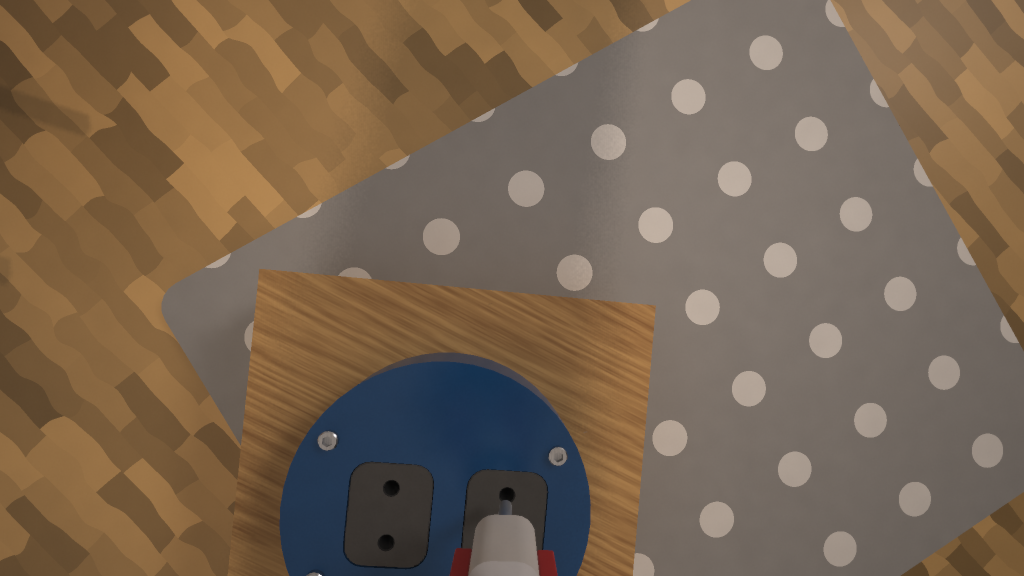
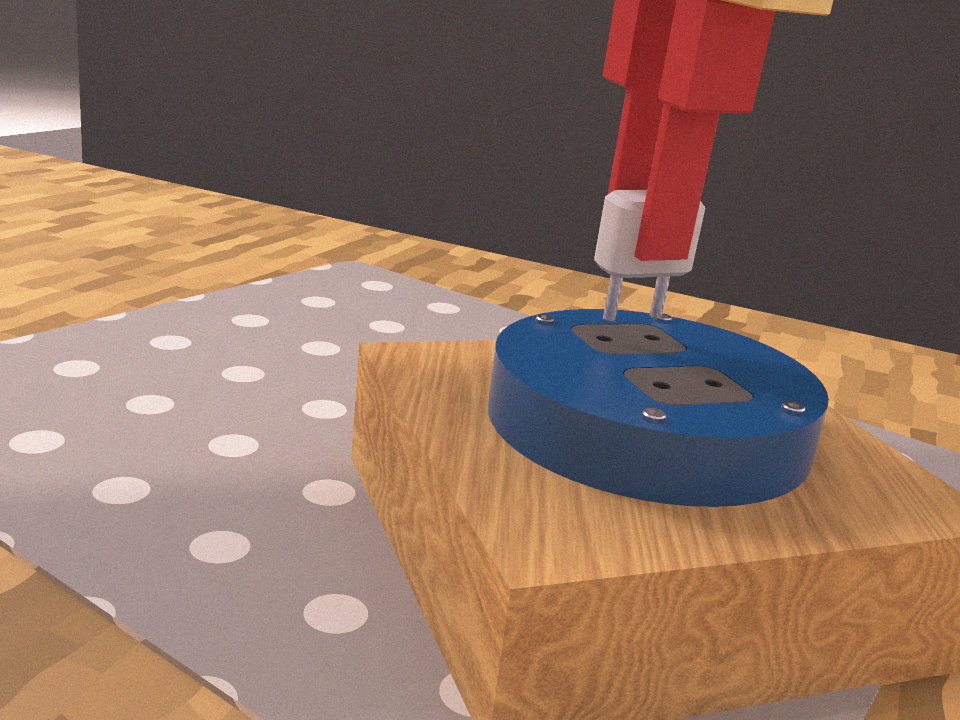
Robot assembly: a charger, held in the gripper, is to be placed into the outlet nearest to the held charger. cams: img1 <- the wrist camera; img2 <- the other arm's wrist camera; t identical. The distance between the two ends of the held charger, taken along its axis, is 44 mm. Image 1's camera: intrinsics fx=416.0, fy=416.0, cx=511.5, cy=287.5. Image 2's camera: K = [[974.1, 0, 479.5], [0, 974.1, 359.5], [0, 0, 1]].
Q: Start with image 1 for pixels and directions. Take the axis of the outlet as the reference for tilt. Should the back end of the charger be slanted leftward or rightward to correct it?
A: It should be slanted rightward.
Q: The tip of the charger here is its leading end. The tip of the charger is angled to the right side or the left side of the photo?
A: It is angled to the right side.
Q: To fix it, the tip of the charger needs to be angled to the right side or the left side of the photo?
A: It needs to be angled to the left side.
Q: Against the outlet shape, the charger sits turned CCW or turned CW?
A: CCW
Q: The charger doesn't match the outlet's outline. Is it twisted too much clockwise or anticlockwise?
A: anticlockwise
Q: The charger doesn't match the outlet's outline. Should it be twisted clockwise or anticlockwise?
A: clockwise
